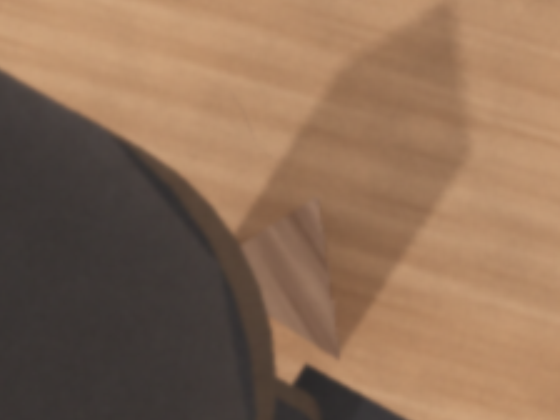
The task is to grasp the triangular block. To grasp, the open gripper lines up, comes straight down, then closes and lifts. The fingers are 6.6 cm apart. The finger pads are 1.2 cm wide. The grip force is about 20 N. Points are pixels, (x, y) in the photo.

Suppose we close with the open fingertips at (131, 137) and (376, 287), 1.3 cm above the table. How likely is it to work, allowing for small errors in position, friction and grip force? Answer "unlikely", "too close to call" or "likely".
too close to call
